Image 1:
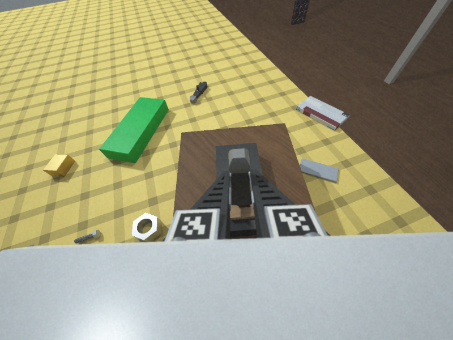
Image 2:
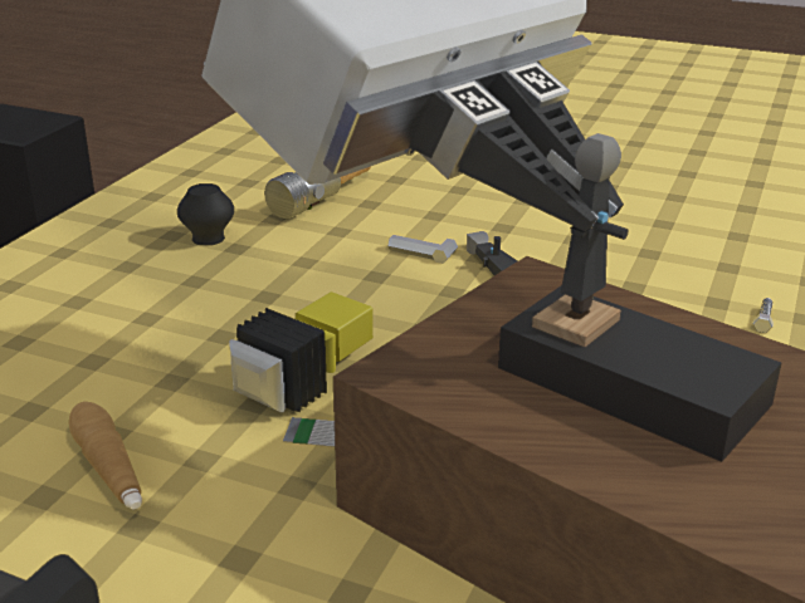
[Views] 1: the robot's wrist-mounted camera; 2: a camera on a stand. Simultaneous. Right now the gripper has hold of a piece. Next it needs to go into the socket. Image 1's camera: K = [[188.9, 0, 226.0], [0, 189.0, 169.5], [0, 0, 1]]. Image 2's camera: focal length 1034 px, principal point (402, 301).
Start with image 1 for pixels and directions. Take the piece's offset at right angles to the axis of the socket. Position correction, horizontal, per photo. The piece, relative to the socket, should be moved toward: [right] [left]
Right

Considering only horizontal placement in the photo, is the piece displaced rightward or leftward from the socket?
It's displaced leftward.

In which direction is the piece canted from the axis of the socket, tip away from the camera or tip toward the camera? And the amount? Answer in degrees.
1° away

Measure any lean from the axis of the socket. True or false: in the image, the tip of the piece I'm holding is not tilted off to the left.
True

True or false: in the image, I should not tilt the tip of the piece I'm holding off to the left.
False
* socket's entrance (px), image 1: (244, 203)
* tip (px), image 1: (241, 203)
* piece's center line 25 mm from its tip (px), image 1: (240, 187)
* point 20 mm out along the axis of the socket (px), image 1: (245, 191)
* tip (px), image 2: (580, 309)
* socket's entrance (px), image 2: (577, 312)
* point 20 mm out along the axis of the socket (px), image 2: (582, 258)
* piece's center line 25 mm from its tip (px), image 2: (588, 241)
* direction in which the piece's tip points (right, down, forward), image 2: [-0.02, 0.89, 0.46]
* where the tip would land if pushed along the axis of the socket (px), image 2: (580, 310)
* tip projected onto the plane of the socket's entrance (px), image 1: (241, 203)
